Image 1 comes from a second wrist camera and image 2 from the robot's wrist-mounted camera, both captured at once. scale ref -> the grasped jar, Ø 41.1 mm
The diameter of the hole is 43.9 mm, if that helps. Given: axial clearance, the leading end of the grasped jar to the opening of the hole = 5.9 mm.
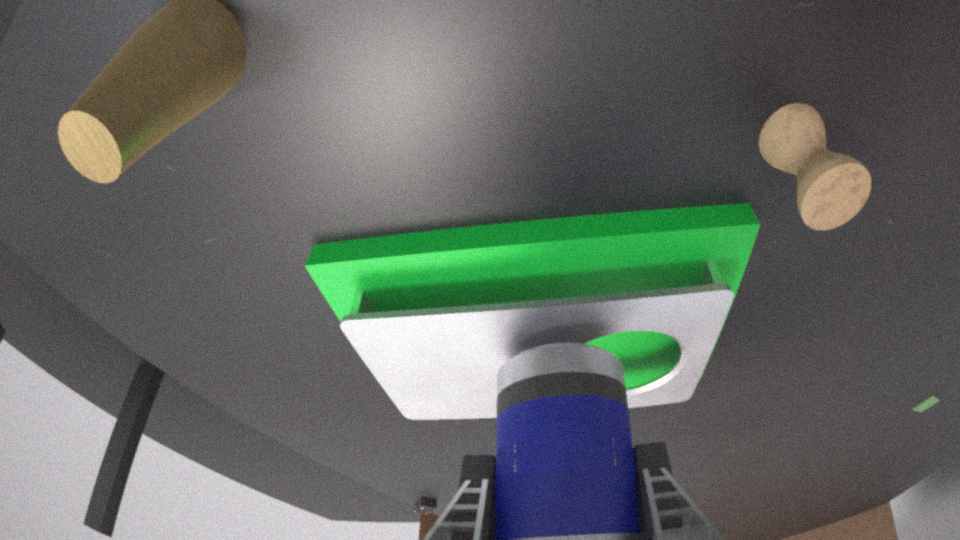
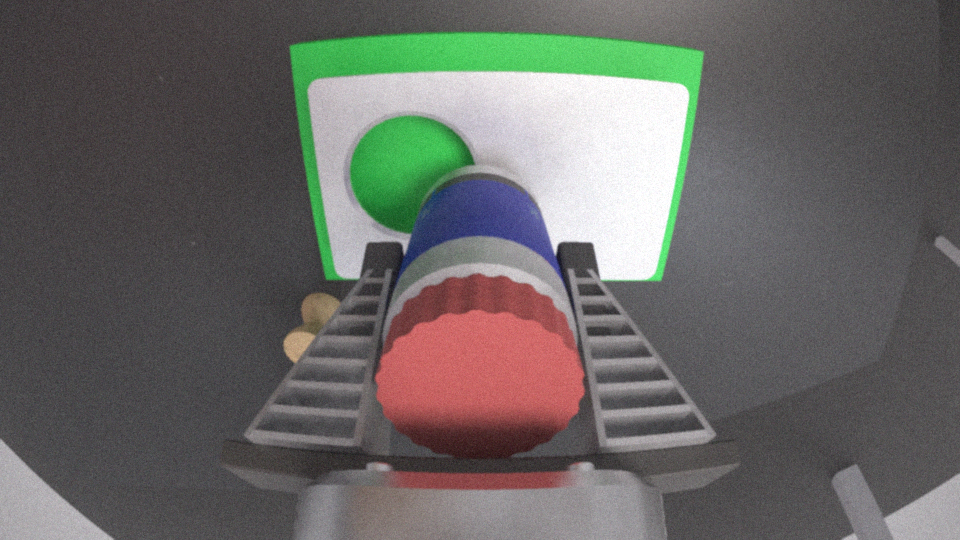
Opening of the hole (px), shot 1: (623, 368)
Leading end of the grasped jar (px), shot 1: (559, 369)
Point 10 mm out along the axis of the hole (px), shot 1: (626, 392)
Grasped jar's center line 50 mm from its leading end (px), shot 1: (566, 523)
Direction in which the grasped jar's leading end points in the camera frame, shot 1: [0.03, -0.79, 0.61]
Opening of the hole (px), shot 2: (411, 179)
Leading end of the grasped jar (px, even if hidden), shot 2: (480, 222)
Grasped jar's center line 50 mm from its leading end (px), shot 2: (480, 304)
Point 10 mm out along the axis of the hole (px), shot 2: (407, 191)
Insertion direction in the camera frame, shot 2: [0.00, -0.55, 0.84]
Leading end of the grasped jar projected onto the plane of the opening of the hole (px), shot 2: (480, 214)
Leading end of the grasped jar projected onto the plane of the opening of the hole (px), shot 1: (558, 354)

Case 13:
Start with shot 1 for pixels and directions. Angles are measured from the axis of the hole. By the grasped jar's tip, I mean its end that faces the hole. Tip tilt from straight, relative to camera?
4.1° toward the camera.

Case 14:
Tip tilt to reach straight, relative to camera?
4.1° away from the camera.

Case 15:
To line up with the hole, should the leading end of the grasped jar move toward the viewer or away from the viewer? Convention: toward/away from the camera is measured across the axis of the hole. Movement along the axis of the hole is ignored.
Away

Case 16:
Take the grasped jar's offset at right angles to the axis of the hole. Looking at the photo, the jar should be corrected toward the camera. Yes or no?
No
